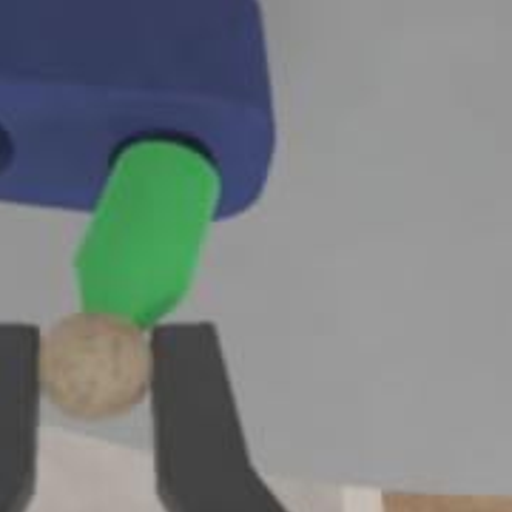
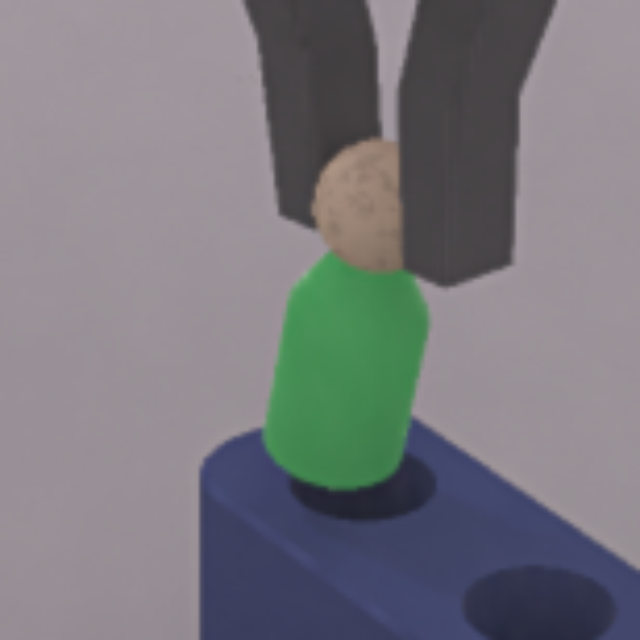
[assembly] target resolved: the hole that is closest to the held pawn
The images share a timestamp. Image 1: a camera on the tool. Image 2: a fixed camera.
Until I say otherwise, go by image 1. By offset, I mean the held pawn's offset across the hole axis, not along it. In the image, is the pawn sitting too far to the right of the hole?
Yes

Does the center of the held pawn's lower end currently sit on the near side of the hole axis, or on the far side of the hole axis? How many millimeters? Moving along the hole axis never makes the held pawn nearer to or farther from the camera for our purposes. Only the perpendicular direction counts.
Near side, 3.2 mm

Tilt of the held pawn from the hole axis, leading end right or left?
Right

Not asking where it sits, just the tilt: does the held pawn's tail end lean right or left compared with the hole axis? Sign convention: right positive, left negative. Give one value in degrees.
-12

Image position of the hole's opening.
(161, 165)

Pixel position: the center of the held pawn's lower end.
(168, 177)

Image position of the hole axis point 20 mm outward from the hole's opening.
(153, 278)

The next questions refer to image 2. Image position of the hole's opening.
(362, 482)

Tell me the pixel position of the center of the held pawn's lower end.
(332, 444)

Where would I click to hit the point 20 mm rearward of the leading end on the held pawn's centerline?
(363, 291)

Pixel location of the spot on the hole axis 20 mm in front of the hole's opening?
(366, 310)

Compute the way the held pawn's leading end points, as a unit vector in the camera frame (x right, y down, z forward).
[-0.19, 0.76, 0.62]

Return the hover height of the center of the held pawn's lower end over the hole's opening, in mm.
5.1 mm

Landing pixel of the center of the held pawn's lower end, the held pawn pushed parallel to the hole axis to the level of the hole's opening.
(331, 488)

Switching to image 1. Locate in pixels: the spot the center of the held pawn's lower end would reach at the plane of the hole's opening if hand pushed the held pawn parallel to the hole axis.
(169, 150)

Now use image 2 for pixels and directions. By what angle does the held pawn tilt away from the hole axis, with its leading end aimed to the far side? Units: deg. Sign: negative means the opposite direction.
10
